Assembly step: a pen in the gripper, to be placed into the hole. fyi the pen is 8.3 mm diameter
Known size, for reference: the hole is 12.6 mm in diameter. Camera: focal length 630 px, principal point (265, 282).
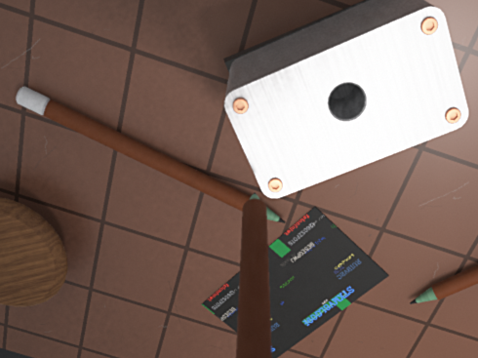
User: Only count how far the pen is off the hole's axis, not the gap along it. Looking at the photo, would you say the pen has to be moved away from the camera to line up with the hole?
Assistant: No
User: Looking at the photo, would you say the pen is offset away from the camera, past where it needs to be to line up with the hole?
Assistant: Yes
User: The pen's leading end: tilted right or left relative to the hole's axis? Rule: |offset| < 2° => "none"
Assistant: none
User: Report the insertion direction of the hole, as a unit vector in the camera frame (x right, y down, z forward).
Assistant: [-0.01, -0.52, 0.85]
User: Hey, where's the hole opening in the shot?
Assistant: (347, 102)
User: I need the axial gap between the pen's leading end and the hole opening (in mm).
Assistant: 7
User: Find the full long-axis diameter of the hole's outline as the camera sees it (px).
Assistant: 38
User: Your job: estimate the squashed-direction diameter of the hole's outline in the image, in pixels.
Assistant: 35
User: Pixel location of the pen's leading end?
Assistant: (254, 193)
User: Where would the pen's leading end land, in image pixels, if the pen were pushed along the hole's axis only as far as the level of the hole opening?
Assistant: (254, 186)
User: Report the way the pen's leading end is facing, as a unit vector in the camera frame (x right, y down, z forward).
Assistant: [-0.01, -0.52, 0.85]
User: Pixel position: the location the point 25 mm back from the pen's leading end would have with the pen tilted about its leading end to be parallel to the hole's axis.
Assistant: (254, 224)
